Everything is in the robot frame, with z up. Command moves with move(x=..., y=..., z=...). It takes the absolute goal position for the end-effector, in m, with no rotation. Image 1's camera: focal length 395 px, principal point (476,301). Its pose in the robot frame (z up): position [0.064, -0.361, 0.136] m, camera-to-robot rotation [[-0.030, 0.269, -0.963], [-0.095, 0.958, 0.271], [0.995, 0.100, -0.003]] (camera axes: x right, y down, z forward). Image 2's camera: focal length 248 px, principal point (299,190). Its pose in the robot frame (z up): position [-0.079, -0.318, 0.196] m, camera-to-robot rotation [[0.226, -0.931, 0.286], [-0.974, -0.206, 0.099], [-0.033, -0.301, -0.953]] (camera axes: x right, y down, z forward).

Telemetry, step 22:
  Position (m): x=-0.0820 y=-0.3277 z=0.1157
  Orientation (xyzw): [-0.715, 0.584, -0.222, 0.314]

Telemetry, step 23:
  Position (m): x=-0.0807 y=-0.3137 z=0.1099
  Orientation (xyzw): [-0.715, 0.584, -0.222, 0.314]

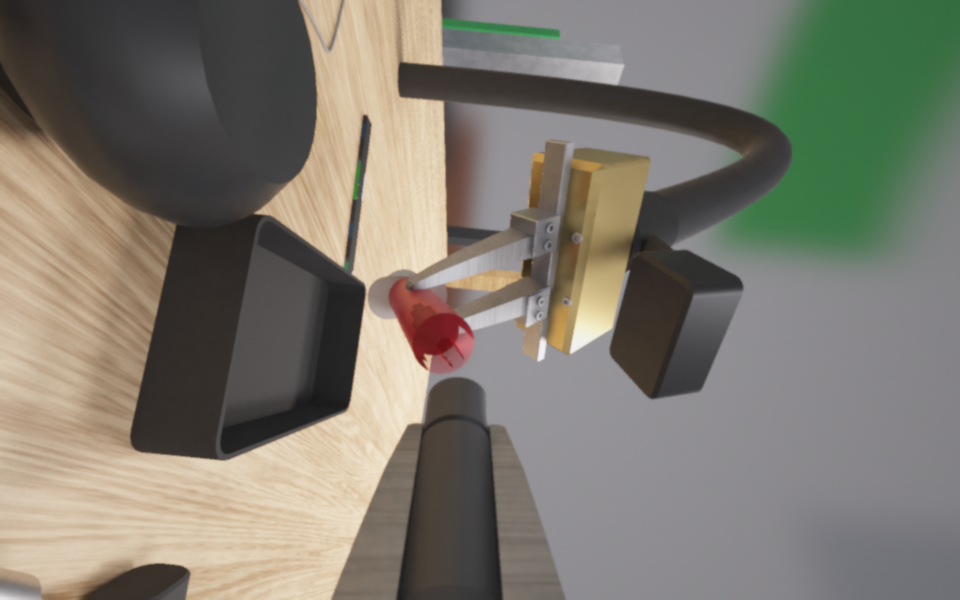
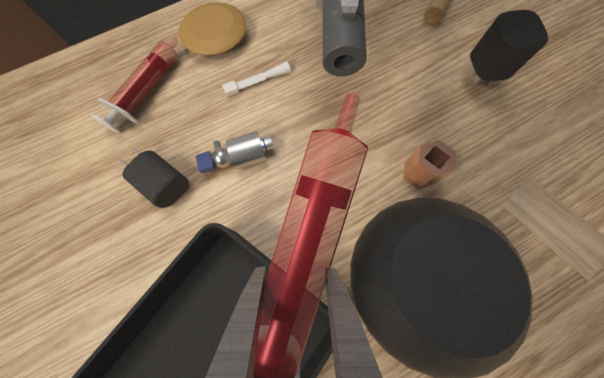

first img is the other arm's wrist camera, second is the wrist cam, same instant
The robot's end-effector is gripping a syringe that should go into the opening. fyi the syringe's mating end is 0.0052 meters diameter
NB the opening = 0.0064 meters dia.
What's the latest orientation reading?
[-0.715, 0.584, -0.222, 0.314]
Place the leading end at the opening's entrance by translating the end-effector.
move(x=-0.0701, y=-0.3088, z=0.1115)
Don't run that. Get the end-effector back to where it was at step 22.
move(x=-0.0820, y=-0.3277, z=0.1157)
